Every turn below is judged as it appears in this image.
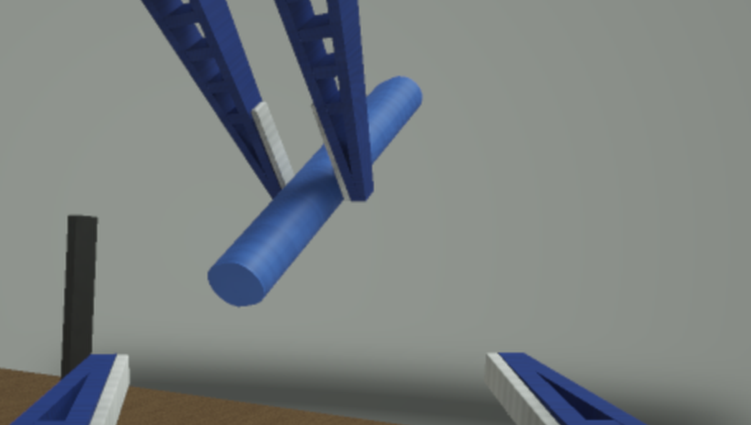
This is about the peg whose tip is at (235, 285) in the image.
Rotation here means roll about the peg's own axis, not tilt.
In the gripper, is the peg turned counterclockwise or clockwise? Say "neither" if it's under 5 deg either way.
counterclockwise
